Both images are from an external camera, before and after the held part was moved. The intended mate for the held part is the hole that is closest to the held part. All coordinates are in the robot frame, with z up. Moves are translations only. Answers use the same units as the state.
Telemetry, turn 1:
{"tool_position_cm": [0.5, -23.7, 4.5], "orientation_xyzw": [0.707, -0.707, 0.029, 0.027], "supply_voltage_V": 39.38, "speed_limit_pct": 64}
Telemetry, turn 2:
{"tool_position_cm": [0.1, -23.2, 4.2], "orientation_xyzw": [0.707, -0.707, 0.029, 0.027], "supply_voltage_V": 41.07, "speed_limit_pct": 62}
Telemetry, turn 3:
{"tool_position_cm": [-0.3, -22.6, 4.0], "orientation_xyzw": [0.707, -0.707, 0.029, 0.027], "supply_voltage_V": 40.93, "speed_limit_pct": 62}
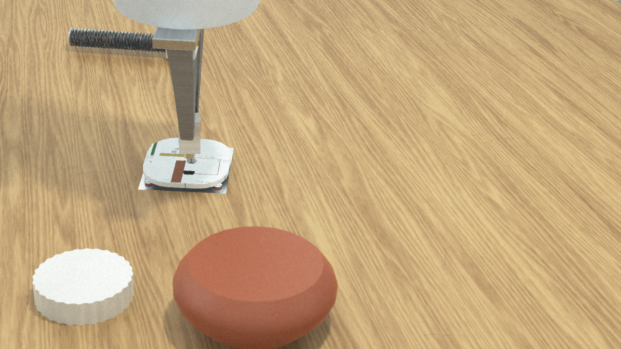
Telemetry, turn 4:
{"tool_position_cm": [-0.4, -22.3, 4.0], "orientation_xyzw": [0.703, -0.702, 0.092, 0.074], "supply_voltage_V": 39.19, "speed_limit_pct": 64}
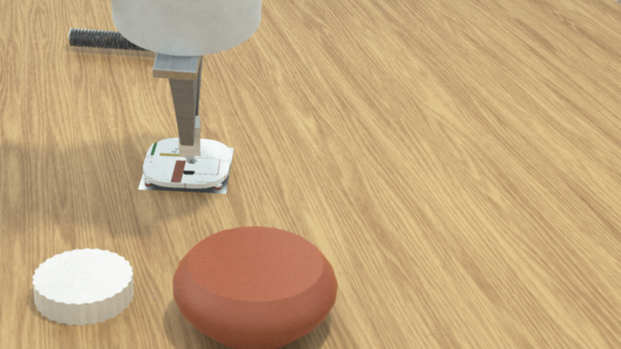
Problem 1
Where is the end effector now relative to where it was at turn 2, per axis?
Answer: [-0.5, 0.9, -0.2]
